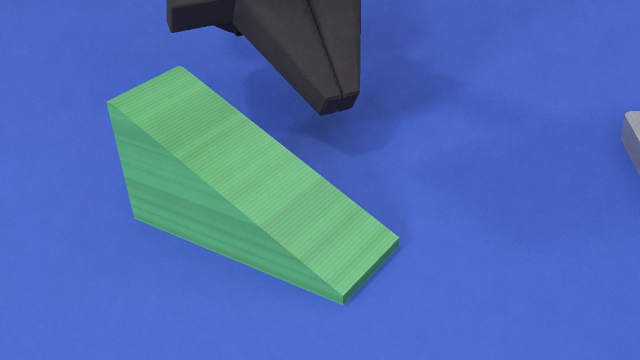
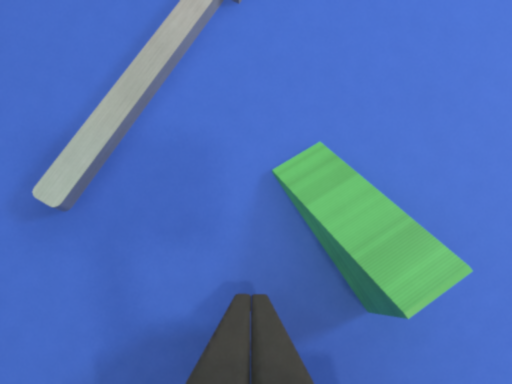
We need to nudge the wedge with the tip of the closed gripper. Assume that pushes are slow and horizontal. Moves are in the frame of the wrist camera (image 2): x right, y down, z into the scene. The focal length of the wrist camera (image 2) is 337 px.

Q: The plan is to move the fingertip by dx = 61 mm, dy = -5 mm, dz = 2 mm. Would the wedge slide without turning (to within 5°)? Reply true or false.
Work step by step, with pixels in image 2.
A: The push goes from (251, 303) to (409, 287).
In image 2, it goes mostly right.
The center of mass is at (365, 237).
The push's line passes below the center of mass.
Pushing right, below the center of mass, turns it counterclockwise.
Answer: false

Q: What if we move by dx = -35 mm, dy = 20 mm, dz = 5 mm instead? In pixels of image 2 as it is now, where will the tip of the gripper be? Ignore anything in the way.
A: (162, 350)

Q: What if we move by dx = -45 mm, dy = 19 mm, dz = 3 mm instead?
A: (136, 348)

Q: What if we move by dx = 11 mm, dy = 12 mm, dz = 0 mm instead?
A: (280, 333)

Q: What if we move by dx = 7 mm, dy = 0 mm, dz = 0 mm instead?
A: (268, 303)

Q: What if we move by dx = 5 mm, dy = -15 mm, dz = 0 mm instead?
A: (264, 263)
